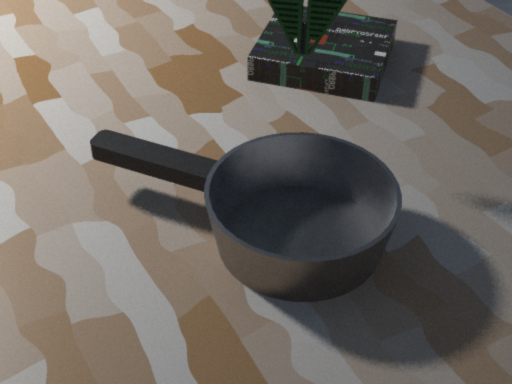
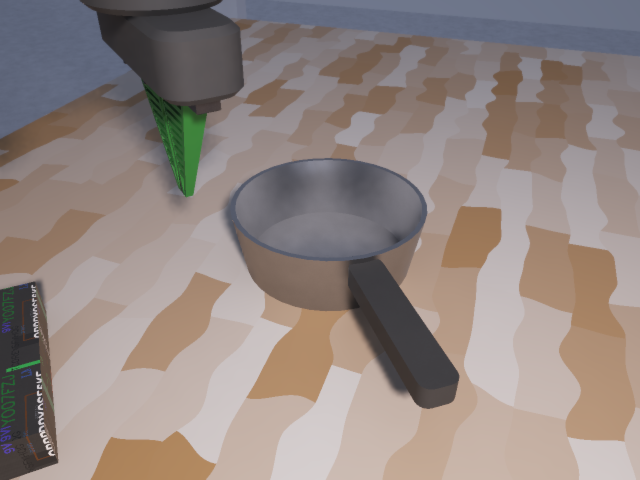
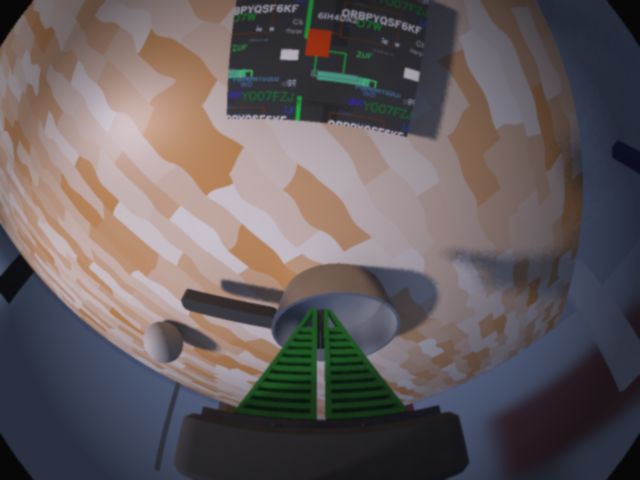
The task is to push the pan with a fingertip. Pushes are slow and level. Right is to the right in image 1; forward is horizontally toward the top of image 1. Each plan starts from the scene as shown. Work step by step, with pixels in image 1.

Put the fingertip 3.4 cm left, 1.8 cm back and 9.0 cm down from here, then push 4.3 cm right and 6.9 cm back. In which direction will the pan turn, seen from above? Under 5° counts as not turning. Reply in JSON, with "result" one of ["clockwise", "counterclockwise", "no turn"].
Center of mass: [291, 219]
Path: [257, 159] to [314, 217]
Looking along the push, its line passes 2.4 cm left of the center of mass.
Pushing on the left turns it clockwise.
Answer: {"result": "clockwise"}

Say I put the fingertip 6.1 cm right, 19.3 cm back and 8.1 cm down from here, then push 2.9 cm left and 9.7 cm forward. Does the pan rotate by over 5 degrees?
Center of mass: [291, 219]
Path: [405, 319] to [346, 216]
Looking along the push, its line passes 4.1 cm right of the center of mass.
Pushing on the right turns it counterclockwise.
Answer: Yes

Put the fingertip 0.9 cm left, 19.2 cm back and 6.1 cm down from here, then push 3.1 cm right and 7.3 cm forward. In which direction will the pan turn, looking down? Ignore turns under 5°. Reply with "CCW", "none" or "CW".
Center of mass: [291, 219]
Path: [297, 296] to [338, 216]
Looking along the push, its line passes 3.5 cm right of the center of mass.
Pushing on the right turns it counterclockwise.
Answer: CCW

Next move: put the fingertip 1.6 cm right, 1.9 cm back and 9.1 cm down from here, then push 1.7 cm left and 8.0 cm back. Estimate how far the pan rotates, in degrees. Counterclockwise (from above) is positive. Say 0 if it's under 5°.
Center of mass: [291, 219]
Path: [317, 162] to [301, 229]
Looking along the push, its line passes 0.7 cm left of the center of mass.
Pushing on the left turns it clockwise.
Answer: -7

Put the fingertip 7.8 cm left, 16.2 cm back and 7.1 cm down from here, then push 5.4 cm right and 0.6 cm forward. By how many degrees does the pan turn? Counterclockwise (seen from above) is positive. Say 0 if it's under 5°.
Center of mass: [291, 219]
Path: [190, 271] to [272, 265]
Looking along the push, its line passes 5.0 cm right of the center of mass.
Pushing on the right turns it counterclockwise.
Answer: 23
